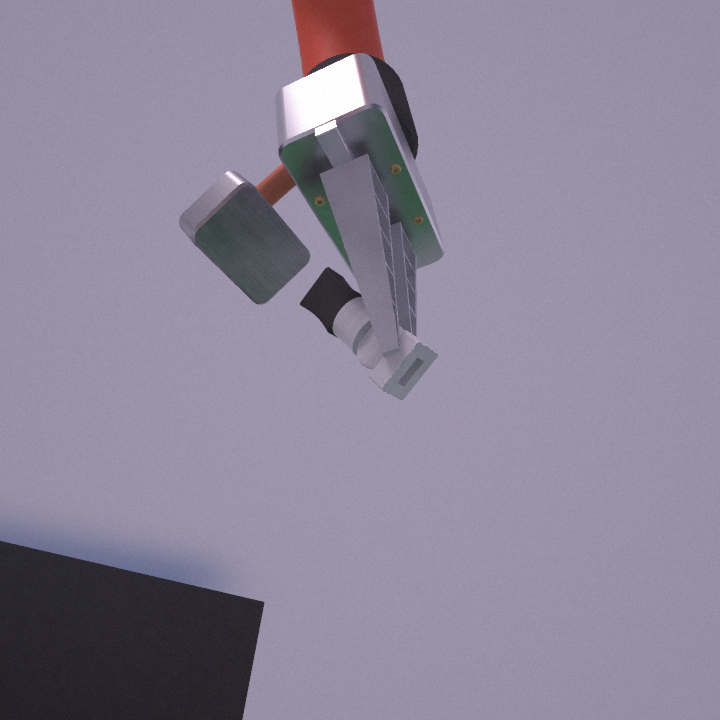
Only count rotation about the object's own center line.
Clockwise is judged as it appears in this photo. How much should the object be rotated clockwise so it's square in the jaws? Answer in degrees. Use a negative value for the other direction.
16
